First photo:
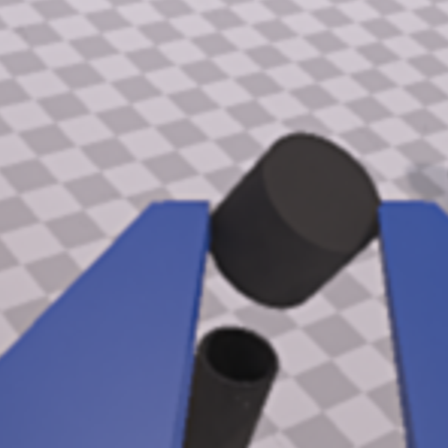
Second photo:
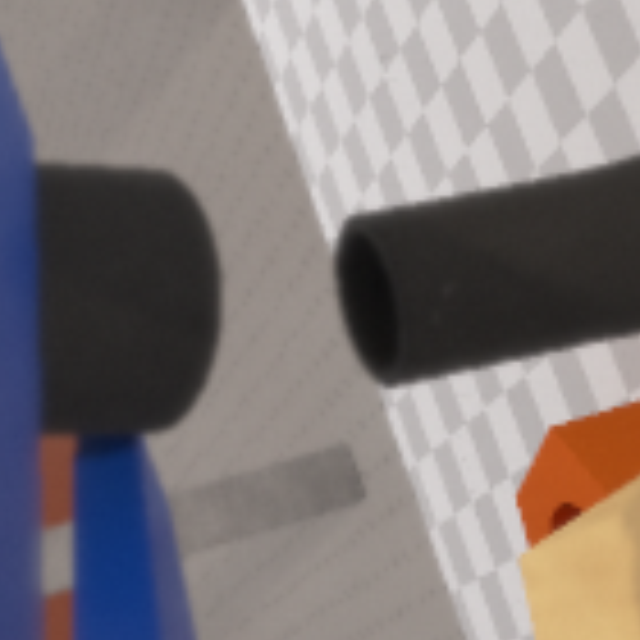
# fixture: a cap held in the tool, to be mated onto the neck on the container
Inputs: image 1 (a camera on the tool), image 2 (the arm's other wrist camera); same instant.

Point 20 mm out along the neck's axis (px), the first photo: (278, 243)
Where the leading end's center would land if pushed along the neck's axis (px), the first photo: (241, 317)
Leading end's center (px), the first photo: (263, 252)
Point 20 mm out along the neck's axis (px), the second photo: (68, 363)
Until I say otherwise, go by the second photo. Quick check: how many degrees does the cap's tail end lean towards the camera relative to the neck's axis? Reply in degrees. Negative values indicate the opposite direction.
+16
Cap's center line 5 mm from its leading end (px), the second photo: (86, 297)
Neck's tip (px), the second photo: (368, 301)
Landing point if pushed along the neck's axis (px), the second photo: (324, 264)
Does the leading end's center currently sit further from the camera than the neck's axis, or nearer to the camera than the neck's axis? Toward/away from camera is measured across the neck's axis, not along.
Further
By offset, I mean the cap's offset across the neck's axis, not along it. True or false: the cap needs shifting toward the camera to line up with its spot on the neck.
True
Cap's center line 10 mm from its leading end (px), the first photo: (304, 210)
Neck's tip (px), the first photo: (238, 355)
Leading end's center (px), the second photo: (153, 298)
